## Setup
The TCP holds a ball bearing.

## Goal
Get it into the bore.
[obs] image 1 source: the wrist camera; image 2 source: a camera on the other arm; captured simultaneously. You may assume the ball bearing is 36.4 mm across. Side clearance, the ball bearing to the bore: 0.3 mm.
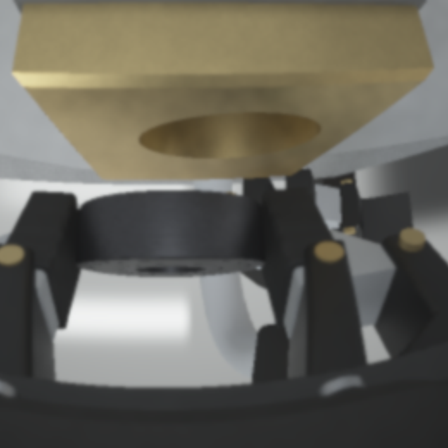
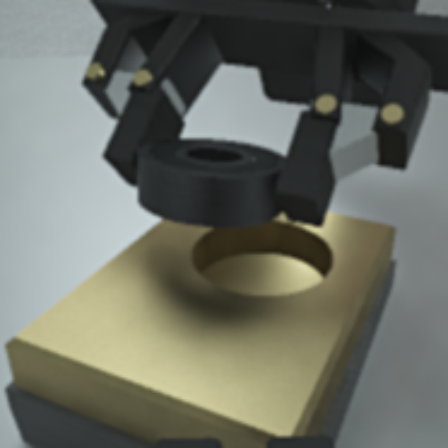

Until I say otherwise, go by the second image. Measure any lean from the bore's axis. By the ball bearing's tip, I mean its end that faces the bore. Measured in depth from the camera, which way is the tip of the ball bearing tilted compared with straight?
Toward the camera
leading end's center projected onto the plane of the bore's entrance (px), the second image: (212, 250)
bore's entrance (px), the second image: (262, 253)
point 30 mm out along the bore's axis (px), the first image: (236, 289)
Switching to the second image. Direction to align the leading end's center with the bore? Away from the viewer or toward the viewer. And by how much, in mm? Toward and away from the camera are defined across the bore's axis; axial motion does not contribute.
1 mm toward
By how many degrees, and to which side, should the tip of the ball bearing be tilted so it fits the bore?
4° to the right
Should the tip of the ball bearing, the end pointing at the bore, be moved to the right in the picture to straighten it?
Yes
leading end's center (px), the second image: (211, 200)
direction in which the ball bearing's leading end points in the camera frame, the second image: [-0.09, 0.94, 0.33]
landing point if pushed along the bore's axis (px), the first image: (169, 146)
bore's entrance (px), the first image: (230, 140)
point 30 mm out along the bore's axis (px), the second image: (266, 143)
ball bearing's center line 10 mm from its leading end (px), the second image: (214, 161)
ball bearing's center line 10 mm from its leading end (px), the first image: (170, 262)
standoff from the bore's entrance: 14 mm
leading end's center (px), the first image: (170, 214)
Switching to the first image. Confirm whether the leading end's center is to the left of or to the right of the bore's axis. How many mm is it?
13 mm left
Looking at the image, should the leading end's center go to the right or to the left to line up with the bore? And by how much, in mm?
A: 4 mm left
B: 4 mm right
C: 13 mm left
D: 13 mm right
D
